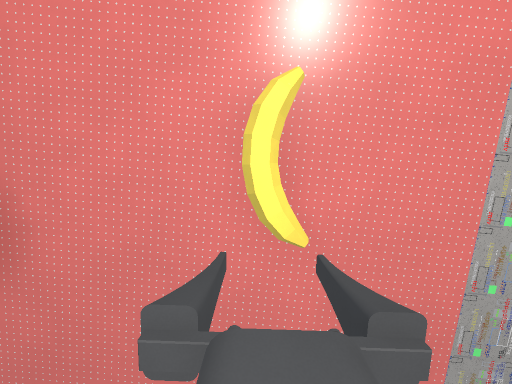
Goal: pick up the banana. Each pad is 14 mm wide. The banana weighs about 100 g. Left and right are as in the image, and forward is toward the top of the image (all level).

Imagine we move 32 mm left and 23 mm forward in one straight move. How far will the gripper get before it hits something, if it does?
All the way

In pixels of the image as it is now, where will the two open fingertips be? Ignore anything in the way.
(179, 228) and (270, 231)

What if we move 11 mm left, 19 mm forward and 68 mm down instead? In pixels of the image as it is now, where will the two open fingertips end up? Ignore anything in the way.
(225, 212) and (288, 214)

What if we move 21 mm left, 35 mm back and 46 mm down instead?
(210, 275) and (278, 277)

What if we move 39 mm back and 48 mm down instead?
(234, 278) and (301, 280)

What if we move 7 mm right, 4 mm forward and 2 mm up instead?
(235, 257) and (327, 260)
